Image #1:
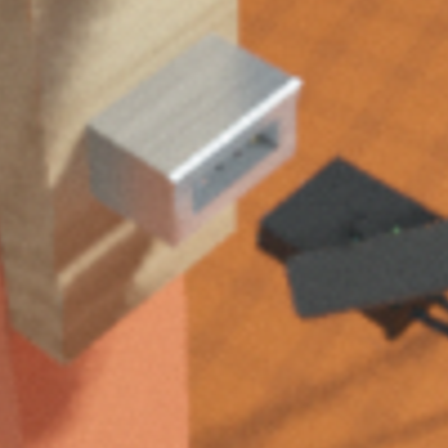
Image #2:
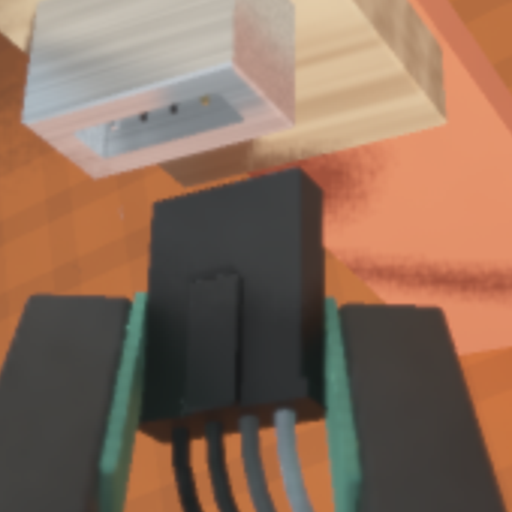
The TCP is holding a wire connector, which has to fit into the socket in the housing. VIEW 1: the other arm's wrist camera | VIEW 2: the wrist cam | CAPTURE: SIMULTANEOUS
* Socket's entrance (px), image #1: [237, 165]
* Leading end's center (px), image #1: [296, 201]
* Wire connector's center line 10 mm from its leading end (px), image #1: [347, 231]
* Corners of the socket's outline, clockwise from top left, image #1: [192, 183], [280, 114], [279, 147], [193, 216]
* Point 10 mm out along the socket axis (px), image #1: [287, 196]
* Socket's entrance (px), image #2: [157, 126]
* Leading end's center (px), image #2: [236, 195]
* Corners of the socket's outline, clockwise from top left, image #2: [70, 132], [217, 91], [247, 121], [103, 158]
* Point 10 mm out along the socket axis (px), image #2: [153, 202]
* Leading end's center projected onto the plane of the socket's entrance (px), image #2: [238, 145]
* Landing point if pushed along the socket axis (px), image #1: [263, 180]
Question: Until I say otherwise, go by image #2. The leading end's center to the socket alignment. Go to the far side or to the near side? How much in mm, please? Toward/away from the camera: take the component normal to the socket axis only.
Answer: 3.6 mm to the near side
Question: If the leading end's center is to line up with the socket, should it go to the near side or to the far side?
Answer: Near side
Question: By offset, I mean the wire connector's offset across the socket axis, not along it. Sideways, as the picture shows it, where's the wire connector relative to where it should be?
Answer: Too far right
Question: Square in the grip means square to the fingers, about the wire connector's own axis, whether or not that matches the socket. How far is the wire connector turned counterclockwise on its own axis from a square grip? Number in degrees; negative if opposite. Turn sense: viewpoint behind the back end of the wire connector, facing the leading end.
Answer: 29
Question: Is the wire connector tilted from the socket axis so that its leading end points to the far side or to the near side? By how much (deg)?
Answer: 0°
